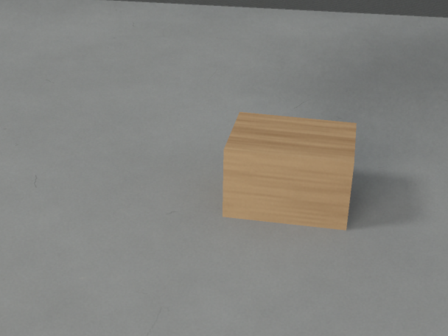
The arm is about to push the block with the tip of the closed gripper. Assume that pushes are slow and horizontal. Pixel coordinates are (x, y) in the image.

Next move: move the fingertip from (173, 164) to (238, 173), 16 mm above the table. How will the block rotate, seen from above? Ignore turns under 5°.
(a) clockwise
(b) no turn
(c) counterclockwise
c
